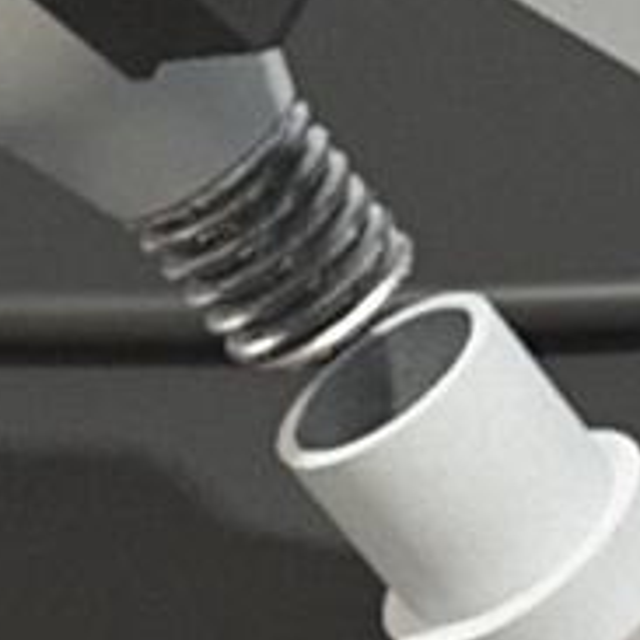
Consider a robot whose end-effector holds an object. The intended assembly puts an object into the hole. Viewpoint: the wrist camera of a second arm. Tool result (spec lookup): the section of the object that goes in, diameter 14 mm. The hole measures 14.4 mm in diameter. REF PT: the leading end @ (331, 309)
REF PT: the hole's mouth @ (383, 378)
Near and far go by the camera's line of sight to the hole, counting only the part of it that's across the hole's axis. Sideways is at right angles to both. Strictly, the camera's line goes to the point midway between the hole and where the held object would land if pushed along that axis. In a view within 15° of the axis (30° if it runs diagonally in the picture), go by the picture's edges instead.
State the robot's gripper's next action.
It's lined up and straight, so guide it straight in.
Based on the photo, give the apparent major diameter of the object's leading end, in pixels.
206 px
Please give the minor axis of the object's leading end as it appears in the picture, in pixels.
71 px
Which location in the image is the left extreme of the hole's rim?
(296, 445)
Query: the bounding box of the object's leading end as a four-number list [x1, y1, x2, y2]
[246, 241, 416, 379]
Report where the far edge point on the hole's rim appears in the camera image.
(359, 347)
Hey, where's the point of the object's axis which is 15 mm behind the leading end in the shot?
(192, 136)
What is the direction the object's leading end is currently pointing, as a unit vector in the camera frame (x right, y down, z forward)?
[0.49, 0.74, 0.46]
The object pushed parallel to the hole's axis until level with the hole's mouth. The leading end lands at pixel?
(385, 376)
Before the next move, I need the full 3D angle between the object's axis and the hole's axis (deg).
0°
